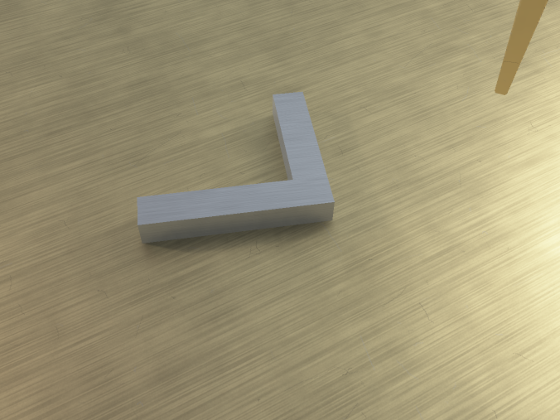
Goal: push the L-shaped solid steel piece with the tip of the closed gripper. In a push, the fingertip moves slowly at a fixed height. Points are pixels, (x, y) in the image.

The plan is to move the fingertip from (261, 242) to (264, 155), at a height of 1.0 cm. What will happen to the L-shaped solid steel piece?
It slides along with almost no turn.
